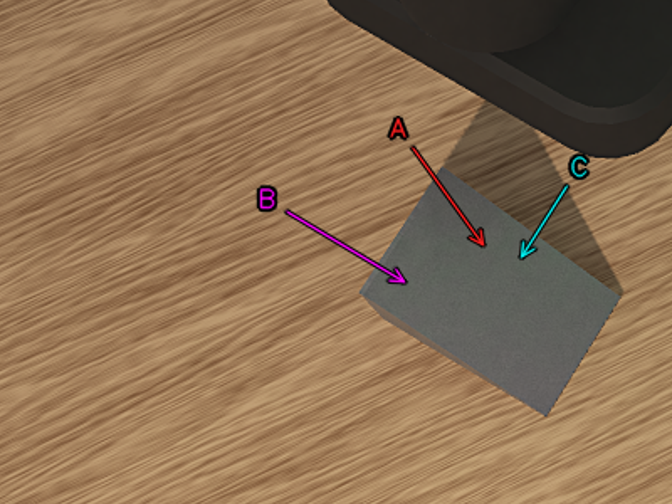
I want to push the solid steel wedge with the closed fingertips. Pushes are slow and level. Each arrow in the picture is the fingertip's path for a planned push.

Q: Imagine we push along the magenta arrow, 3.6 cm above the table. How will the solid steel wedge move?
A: It slides, and turns counterclockwise by about 10° (seen from above).
